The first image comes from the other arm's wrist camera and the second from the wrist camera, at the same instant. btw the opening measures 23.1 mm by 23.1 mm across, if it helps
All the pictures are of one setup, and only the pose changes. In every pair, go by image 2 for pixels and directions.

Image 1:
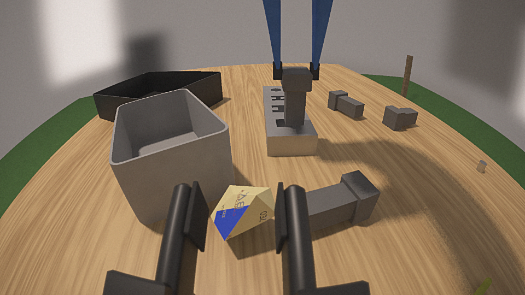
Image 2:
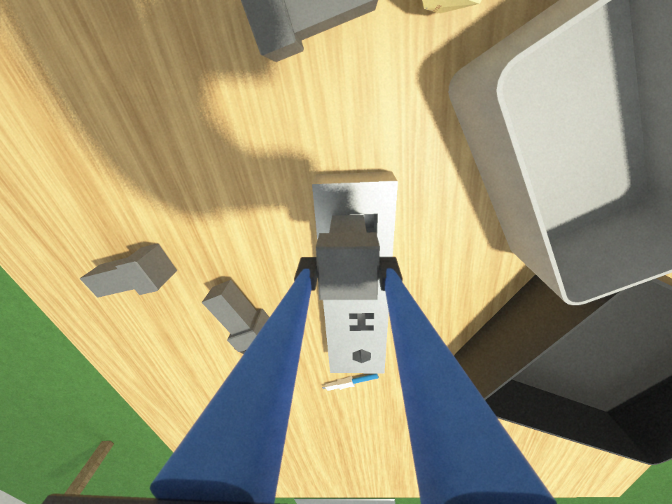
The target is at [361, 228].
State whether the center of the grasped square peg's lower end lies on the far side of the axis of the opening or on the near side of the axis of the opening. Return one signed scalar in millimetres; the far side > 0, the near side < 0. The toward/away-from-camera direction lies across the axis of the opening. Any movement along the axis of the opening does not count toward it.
-1

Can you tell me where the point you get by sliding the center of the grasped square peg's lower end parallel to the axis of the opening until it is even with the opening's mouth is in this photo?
[347, 228]

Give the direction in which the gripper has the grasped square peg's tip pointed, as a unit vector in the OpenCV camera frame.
[0.04, -0.43, 0.90]

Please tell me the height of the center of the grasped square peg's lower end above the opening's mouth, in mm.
2

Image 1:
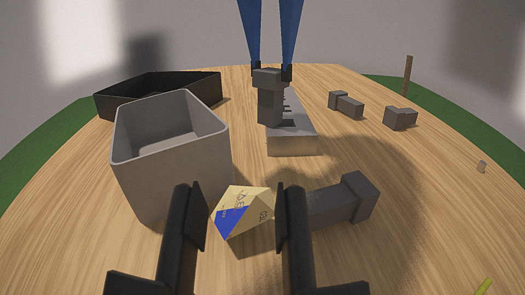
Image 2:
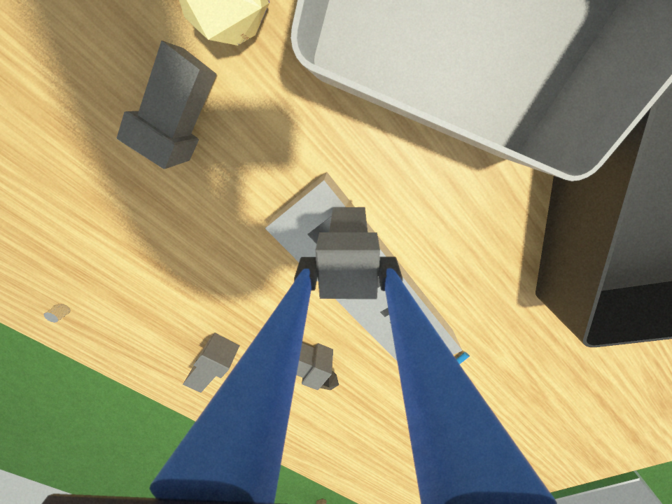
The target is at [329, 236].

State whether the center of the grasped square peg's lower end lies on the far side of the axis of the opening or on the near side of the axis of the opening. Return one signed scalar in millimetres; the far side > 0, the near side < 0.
-14

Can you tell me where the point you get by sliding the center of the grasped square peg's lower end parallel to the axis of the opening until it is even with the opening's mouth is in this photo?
[349, 221]

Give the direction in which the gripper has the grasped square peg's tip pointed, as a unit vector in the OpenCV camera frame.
[0.05, -0.53, 0.85]

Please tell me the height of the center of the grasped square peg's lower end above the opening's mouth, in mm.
1

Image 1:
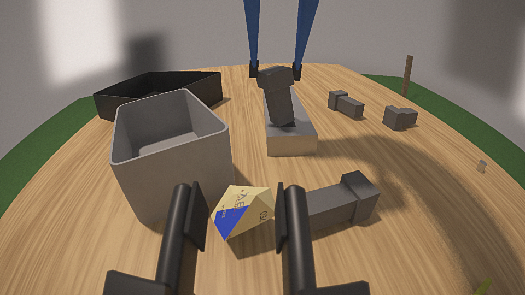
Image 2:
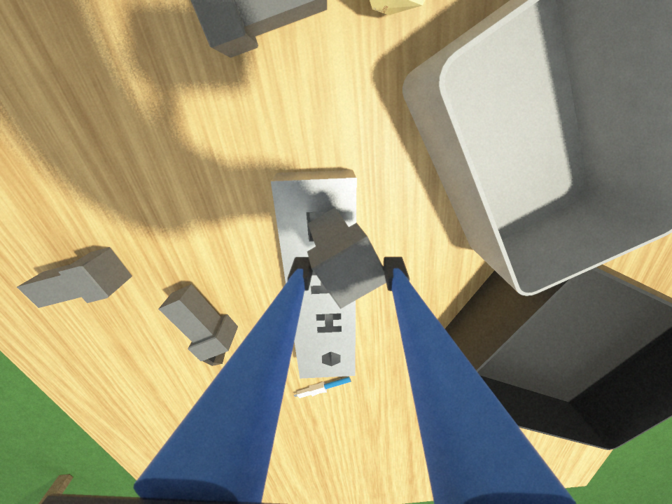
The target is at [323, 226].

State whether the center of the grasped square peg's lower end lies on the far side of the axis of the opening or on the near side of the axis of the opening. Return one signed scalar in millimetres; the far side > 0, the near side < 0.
0

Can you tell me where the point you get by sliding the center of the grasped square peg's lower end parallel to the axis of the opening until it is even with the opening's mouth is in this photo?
[328, 226]

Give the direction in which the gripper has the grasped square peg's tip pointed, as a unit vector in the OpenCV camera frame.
[-0.22, -0.45, 0.87]

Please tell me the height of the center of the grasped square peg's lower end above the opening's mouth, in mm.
3
